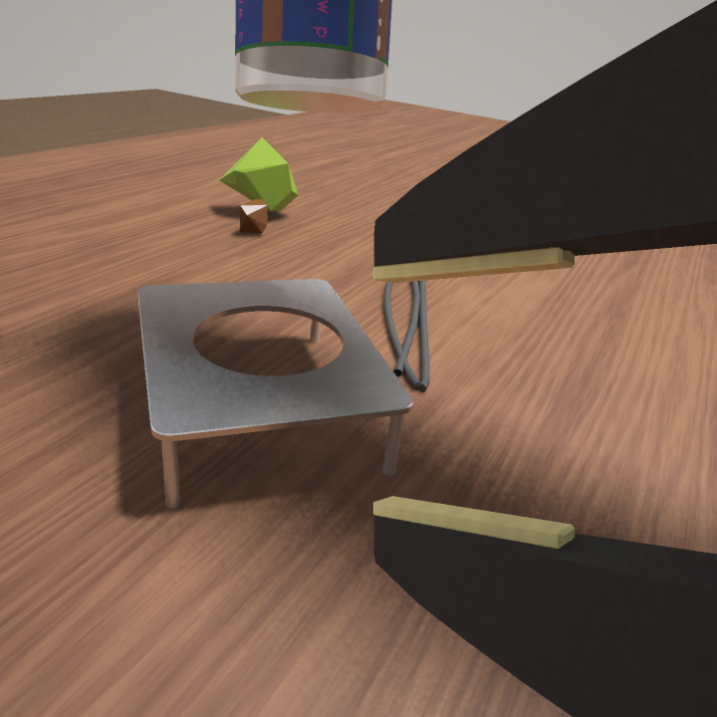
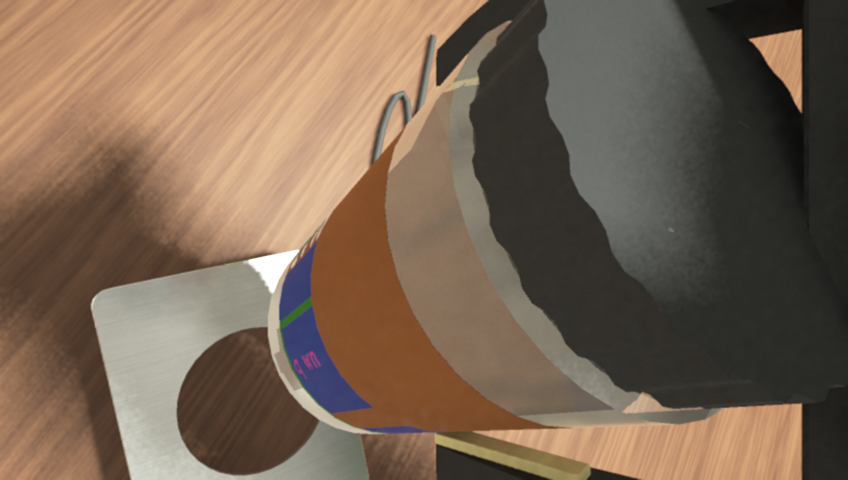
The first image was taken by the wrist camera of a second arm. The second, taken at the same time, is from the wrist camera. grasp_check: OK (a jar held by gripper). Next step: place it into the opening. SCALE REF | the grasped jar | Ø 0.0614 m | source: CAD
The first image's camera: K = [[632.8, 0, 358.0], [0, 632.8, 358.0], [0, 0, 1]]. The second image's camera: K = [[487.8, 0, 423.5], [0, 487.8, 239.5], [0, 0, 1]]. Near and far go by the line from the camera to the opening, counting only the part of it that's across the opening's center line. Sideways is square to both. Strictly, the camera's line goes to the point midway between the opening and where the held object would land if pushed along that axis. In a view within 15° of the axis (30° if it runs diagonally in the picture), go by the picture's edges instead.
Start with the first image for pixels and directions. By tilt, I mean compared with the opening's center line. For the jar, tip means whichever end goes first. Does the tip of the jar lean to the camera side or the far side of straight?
It leans to the camera side, by 15°.
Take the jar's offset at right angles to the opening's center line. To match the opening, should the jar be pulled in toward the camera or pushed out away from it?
Pulled in
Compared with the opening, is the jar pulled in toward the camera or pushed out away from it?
Pushed out
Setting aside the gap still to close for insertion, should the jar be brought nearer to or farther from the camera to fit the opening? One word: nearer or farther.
nearer
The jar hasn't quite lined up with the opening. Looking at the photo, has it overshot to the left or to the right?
It has overshot to the right.
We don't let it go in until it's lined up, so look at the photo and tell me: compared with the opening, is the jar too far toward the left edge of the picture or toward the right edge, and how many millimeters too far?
Toward the right edge, 12.9 mm
